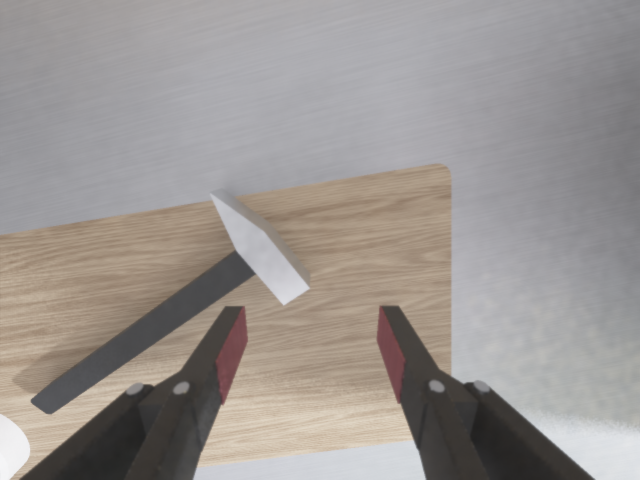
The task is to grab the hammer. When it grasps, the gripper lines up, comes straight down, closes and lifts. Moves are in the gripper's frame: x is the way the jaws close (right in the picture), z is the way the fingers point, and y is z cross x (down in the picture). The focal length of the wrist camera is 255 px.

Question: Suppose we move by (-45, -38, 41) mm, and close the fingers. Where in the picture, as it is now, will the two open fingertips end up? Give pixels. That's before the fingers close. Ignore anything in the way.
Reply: (189, 235) and (299, 235)

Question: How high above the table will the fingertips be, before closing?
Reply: 9 mm

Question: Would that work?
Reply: Yes.
